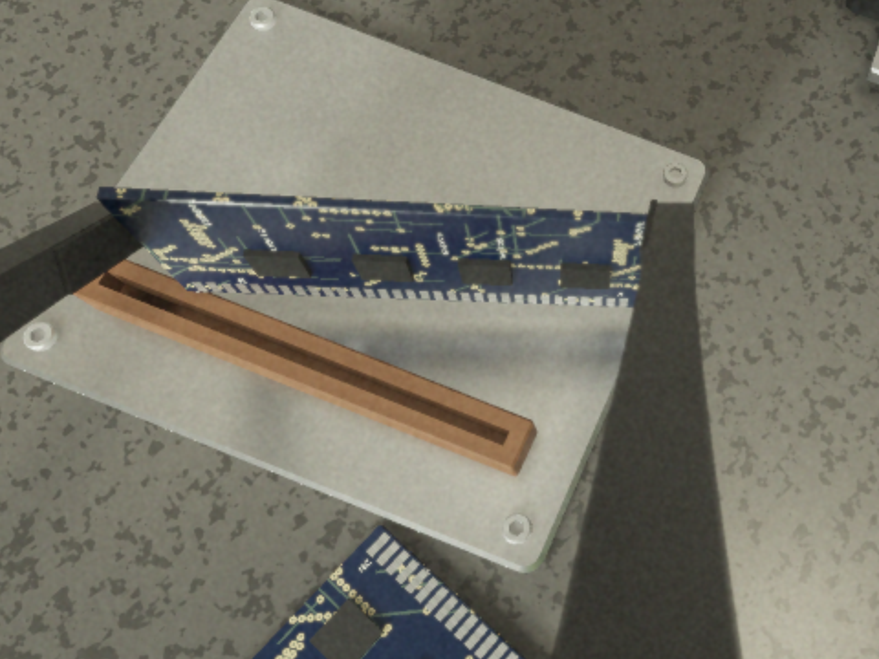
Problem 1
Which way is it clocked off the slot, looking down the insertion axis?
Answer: Counterclockwise
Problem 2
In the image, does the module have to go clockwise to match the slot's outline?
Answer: Yes.
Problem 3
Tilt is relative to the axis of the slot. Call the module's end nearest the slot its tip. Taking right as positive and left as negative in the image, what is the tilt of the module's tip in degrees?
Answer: -3°
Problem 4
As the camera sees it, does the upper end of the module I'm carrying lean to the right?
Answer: Yes
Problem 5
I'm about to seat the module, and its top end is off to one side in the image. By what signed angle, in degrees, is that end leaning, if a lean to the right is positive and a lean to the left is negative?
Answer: 3°
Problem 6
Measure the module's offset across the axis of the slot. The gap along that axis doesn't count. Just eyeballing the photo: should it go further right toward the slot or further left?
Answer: It should go further left.
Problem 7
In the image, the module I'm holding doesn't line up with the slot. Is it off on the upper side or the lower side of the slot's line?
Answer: upper
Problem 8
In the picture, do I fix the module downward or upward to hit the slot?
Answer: Fix it downward in the picture.
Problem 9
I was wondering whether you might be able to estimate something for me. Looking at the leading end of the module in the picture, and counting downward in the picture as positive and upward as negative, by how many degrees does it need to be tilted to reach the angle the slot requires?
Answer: -2°
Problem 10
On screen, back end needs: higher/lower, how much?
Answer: Lower, 2°
